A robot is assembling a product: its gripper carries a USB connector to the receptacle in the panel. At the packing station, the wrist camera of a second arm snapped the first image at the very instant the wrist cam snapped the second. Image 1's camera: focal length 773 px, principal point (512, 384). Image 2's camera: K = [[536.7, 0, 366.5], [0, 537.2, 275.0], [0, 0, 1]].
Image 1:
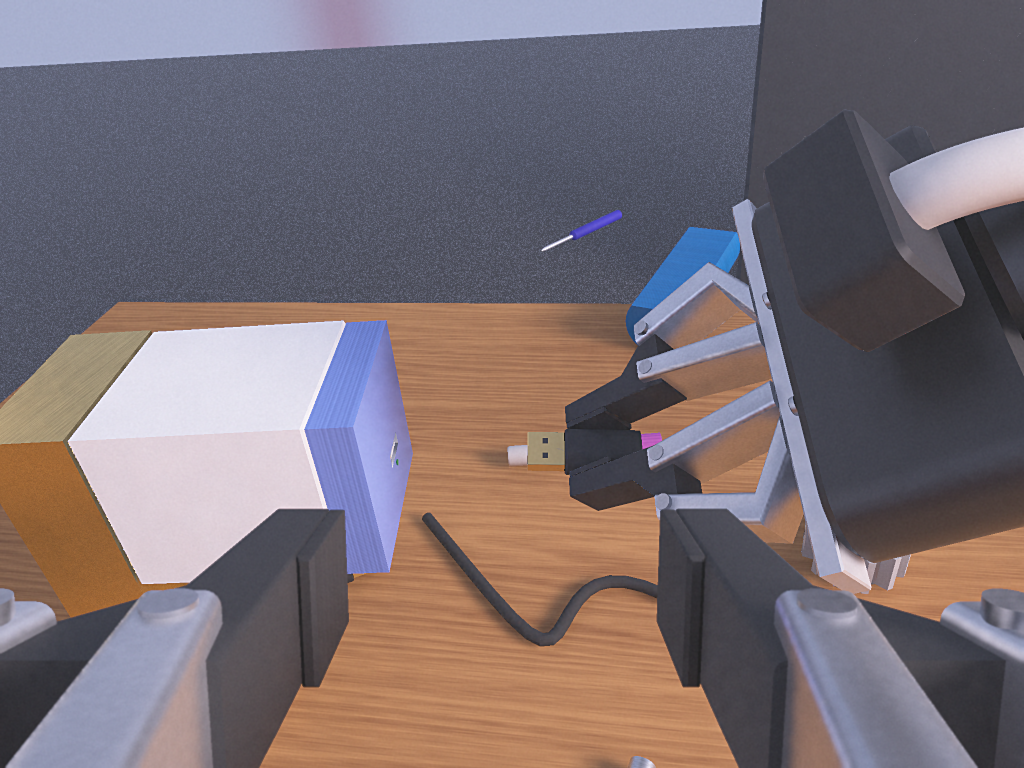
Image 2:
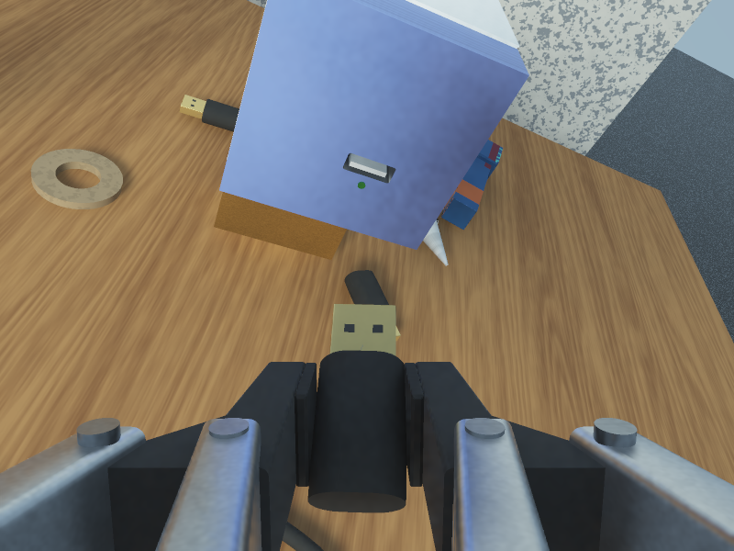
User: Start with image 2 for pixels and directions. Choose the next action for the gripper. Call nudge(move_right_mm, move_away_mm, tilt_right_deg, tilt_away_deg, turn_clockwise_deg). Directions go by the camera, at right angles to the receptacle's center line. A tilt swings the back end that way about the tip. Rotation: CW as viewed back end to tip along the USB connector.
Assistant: nudge(1.0, -3.3, 2, -5, 22)
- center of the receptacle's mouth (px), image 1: (394, 449)
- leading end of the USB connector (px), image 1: (527, 451)
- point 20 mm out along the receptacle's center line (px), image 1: (455, 446)
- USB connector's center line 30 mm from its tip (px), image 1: (621, 452)
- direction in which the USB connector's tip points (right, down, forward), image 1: [-1.00, -0.02, 0.01]
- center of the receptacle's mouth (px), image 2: (369, 168)
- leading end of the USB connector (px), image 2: (364, 310)
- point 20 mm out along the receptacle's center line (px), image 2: (369, 221)
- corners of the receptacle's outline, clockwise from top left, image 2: (349, 152), (396, 168), (388, 183), (342, 168)
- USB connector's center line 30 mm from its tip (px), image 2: (358, 463)
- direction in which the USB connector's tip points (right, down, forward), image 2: [0.03, -0.77, 0.63]
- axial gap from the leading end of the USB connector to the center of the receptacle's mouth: 42.7 mm
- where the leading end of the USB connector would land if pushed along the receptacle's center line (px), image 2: (365, 179)
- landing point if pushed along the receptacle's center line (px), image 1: (396, 457)

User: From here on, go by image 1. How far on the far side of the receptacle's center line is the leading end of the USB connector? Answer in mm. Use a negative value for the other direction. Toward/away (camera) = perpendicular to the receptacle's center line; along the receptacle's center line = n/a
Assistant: 2.4
